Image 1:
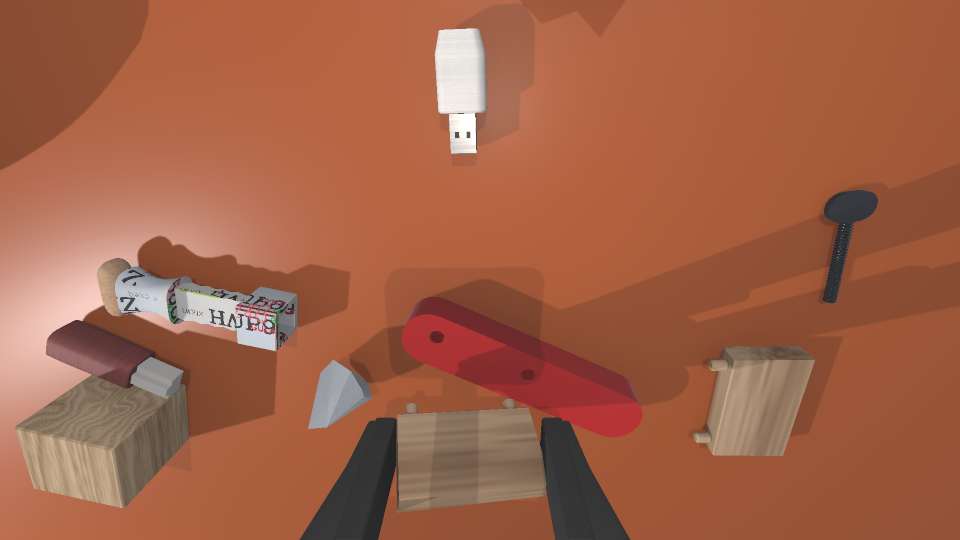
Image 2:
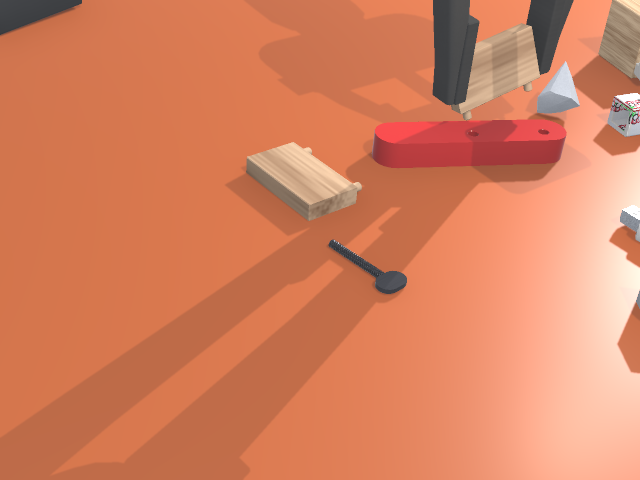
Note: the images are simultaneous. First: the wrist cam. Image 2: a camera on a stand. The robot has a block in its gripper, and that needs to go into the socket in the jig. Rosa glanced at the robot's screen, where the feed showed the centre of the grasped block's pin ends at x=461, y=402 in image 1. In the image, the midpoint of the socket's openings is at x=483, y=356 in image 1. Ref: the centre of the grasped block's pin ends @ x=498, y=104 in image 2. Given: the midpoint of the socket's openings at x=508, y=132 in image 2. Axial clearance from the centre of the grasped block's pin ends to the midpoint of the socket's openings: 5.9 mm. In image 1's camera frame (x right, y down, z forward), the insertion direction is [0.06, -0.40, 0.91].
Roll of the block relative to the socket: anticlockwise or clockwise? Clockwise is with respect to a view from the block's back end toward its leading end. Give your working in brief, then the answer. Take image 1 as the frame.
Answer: Across its leading end, its midline runs from x=405, y=405 to x=513, y=400
Matched to the socket, that would run from x=408, y=396 to x=508, y=408
So it's rolled about 15° anticlockwise
Answer: anticlockwise
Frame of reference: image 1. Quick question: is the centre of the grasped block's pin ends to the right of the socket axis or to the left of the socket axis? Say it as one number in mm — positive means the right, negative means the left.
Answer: -6.1
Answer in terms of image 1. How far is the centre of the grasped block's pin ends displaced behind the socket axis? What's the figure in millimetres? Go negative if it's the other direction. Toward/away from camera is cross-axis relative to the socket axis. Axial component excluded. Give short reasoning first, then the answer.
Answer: Image 1: leading end at x=461, y=402, socket at x=483, y=356
Image 2: leading end at x=498, y=104, socket at x=508, y=132
Let g be the gap along the axis, d the offset away from image 1's camera, and s the offset to the right in image 1
s ≈ -6.1 mm
In image 1 it looks 18.0 mm out along the axis: 0.59 g + 0.81 d + 0.03 s = 18.0
In image 2 it looks 13.2 mm out along the axis: 0.89 g + 0.33 d - 0.32 s = 13.2
Solving: g = 5.9 mm, d = 18.1 mm
Answer: +18.1
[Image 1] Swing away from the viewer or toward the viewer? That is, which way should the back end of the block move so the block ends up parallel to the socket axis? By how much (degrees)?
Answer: 13 degrees toward
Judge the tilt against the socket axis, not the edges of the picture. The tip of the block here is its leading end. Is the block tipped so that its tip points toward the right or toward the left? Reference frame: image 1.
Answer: Its tip points toward the left.
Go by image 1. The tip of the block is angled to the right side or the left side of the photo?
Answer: It is angled to the left side.
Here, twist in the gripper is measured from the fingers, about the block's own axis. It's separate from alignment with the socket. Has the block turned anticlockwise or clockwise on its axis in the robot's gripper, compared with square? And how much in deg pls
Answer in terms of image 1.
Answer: 11 degrees clockwise
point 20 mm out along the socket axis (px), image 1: x=479, y=392
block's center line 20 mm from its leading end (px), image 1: x=469, y=453
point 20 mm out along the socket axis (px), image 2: x=516, y=96
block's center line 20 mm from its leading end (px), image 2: x=491, y=69
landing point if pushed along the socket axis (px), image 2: x=496, y=114
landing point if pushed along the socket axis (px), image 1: x=462, y=392
